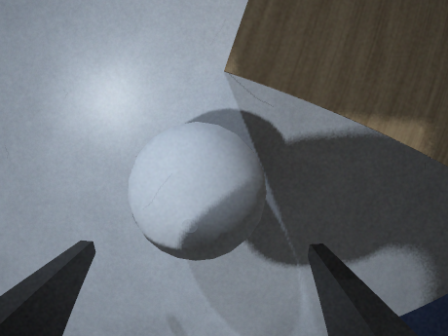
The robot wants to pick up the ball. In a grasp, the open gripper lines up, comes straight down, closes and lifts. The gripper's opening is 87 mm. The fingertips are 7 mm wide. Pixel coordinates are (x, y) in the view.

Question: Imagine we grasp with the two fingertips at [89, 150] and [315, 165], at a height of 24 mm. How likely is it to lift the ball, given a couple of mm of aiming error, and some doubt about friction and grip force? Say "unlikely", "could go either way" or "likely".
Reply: could go either way
